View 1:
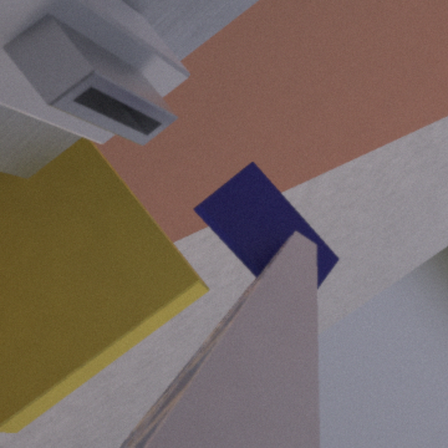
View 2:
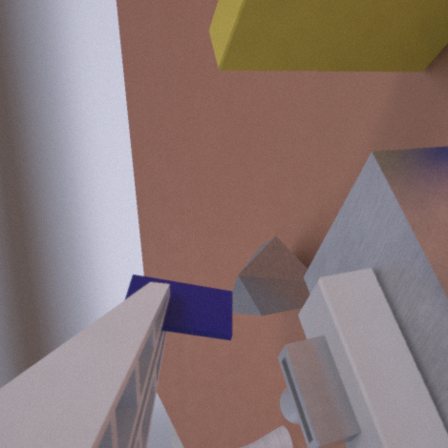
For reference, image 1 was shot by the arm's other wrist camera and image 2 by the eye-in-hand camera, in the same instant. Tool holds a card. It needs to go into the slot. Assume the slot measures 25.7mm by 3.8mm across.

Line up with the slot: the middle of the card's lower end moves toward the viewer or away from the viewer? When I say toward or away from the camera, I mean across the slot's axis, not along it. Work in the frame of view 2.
Toward

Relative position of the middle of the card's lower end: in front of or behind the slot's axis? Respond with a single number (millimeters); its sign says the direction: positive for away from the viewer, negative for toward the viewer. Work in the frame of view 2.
+10.6

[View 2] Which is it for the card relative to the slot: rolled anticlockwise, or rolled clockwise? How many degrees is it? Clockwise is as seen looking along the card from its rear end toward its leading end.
27.8° anticlockwise

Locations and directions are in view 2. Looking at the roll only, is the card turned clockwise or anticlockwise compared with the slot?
Anticlockwise

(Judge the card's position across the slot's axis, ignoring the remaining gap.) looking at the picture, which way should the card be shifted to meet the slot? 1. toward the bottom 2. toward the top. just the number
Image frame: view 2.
1

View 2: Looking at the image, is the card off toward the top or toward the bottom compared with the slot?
It's off toward the top of the image.

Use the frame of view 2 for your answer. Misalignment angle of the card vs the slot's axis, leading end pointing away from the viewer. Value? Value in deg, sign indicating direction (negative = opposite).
-6.2

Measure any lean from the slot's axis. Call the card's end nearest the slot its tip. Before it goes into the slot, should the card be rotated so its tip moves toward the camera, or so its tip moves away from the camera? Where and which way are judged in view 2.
It should be rotated so its tip moves away from the camera.
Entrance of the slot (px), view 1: (121, 113)
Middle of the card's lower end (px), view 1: (224, 183)
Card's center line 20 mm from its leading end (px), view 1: (284, 249)
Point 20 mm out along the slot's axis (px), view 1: (185, 192)
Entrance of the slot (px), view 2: (296, 398)
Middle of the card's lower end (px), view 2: (232, 314)
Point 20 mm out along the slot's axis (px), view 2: (231, 417)
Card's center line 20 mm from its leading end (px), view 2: (166, 304)
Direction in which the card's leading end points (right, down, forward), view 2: [0.94, 0.20, 0.28]
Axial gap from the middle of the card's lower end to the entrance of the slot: 11.1 mm
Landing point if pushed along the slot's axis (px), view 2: (265, 307)
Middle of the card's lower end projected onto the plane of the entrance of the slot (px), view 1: (195, 147)

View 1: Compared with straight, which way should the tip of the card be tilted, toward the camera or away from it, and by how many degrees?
Away from the camera, 21.7°
